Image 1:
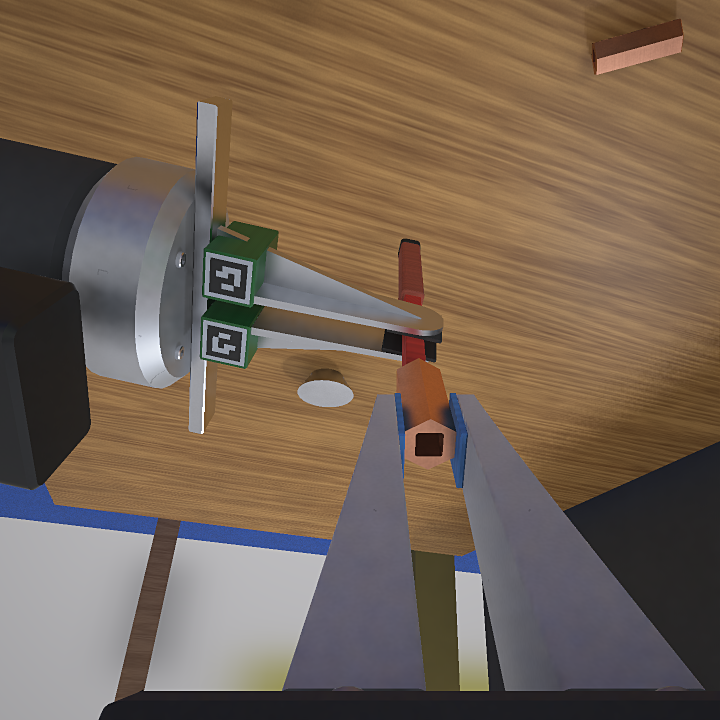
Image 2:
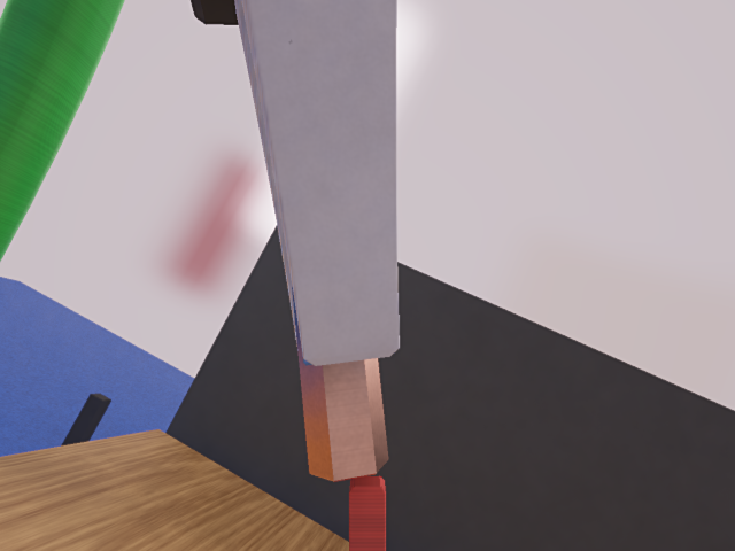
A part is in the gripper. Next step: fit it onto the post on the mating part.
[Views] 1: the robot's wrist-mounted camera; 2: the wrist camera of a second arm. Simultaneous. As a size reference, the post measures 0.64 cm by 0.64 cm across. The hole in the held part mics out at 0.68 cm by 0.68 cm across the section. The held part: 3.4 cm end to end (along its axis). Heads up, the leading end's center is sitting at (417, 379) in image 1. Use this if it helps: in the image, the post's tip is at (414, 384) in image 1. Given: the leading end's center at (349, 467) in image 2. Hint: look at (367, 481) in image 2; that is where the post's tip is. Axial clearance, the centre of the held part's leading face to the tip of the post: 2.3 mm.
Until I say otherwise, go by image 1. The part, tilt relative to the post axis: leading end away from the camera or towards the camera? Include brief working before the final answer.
If it were straight, the part would be seen about 33° from end-on
It's seen about 28° from end-on
Its rear end leans 33 - 28 = 5° towards the camera, so its leading end points away from the camera
Answer: away
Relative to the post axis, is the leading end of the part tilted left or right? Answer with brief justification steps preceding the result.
Leading end at (417, 379)
30 mm back along its center line: (427, 435)
If it were straight, that would be at (421, 445)
The difference has a component of 7.0 px right
At about 4.03 px/mm, that's 7.0 / 4.03 = 1.7 mm
Its rear end leans asin(1.7 / 30) = 3° that way, so its leading end points left
Answer: left
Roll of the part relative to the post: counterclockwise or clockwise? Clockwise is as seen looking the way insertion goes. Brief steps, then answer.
Across its leading end, its midline runs from (396, 379) to (439, 379)
Matched to the post, that would run from (396, 376) to (438, 383)
So it's rolled about 11° counterclockwise
Answer: counterclockwise
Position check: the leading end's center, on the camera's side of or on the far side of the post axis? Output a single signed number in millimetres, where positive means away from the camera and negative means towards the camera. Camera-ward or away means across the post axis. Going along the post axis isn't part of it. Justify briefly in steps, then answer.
Image 1: leading end at (417, 379), post at (414, 384)
Image 2: leading end at (349, 467), post at (367, 481)
Let g be the gap along the axis, d the offset away from image 1's camera, and s the offset to the right in image 1
s ≈ 1.0 mm
In image 1 it looks -1.3 mm out along the axis: 0.56 g + 0.83 d = -1.3
In image 2 it looks 2.2 mm out along the axis: 0.94 g + 0.09 d + 0.33 s = 2.2
Solving: g = 2.3 mm, d = -3.1 mm
Answer: -3.1
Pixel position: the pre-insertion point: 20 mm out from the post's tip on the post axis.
(416, 425)
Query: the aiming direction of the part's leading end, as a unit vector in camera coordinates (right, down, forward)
[0.00, -0.43, 0.90]
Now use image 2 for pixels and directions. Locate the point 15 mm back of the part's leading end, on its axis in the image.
(341, 384)
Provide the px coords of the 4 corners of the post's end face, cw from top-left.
(353, 475), (381, 475), (382, 486), (352, 486)
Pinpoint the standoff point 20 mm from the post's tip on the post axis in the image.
(367, 369)
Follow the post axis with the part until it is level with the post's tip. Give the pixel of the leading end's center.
(349, 480)
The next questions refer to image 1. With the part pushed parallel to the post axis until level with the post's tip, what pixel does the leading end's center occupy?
(417, 375)
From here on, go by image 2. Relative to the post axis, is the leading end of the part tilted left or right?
right
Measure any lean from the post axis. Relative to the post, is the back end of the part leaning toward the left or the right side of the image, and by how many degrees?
Toward the left side, 6 degrees
